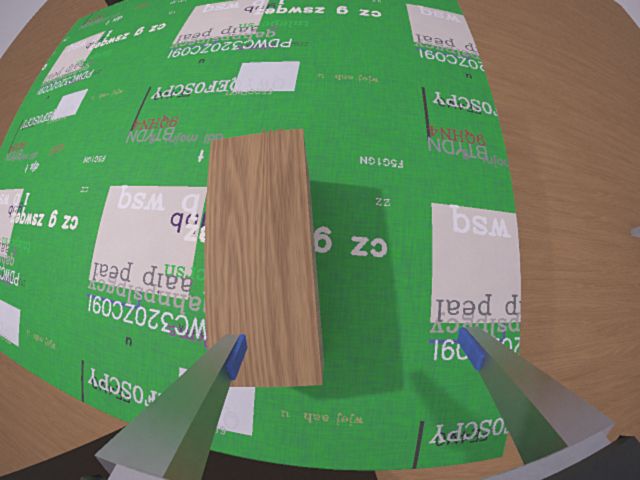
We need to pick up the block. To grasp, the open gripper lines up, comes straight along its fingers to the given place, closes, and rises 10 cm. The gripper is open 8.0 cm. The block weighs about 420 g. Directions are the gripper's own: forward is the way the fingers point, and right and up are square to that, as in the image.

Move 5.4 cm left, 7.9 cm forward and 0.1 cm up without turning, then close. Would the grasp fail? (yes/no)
no
